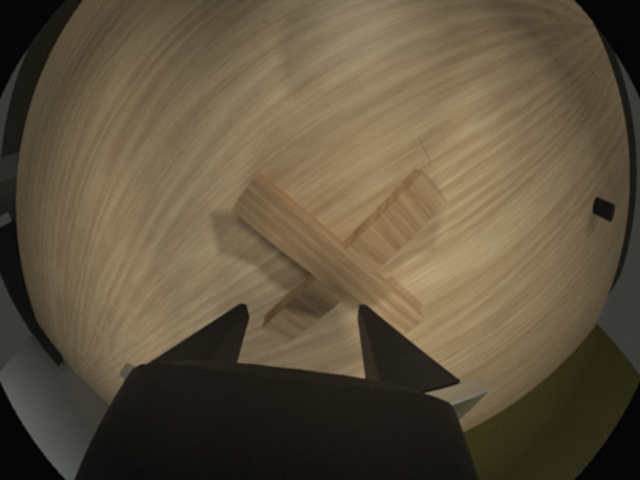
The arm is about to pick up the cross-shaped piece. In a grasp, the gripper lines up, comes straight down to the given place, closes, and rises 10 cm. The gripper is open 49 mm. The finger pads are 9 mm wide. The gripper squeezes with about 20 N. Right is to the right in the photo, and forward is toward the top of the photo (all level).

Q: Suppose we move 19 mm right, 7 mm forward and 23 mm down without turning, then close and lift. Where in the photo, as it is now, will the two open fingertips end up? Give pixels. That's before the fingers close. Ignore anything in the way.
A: (294, 273) and (389, 271)

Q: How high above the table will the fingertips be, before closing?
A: 8 mm

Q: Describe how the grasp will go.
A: It's held firmly, and lifts cleanly.
